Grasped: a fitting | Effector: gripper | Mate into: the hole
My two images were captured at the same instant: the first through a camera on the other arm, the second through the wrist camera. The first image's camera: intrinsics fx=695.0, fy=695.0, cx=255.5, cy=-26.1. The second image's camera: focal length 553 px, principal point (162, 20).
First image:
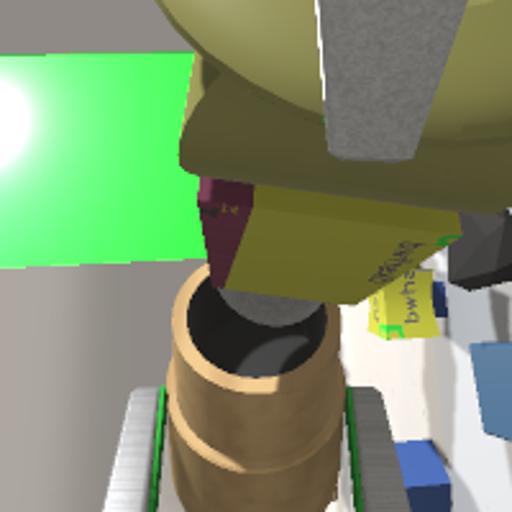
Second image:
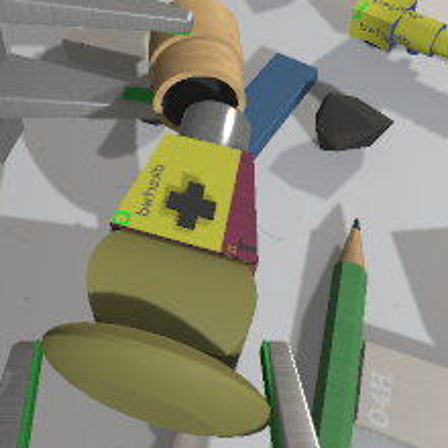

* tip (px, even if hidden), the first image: (270, 266)
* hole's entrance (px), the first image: (256, 313)
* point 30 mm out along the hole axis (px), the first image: (258, 147)
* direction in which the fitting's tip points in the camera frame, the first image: [-0.15, 0.76, 0.63]
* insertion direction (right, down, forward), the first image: [-0.01, 0.92, 0.39]
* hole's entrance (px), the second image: (199, 104)
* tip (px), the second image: (217, 121)
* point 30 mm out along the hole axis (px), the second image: (207, 198)
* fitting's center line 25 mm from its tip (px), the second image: (196, 207)
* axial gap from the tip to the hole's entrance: 4.4 mm
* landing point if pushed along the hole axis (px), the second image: (216, 109)
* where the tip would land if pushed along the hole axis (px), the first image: (270, 288)

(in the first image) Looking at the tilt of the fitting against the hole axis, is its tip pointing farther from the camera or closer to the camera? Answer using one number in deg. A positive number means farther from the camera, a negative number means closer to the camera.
16

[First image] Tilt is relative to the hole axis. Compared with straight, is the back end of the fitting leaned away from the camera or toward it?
Toward the camera

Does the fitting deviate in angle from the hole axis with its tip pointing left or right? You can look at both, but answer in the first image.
left

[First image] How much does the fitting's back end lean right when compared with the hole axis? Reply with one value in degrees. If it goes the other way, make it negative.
9

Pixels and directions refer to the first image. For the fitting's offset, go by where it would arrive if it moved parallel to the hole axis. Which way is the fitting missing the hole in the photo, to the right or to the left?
It's missing it to the right.

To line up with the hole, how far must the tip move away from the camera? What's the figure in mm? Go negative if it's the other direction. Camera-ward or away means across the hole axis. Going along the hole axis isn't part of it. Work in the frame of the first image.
-4.6

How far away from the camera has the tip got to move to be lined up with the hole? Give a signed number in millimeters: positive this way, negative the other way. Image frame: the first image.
-4.6

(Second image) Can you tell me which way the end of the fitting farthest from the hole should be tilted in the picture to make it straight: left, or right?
Right

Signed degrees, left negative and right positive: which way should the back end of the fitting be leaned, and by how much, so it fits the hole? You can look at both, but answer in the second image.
+17°

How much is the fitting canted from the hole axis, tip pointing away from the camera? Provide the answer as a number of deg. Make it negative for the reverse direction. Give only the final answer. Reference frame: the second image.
-7

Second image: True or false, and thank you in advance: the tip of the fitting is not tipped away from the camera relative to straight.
True
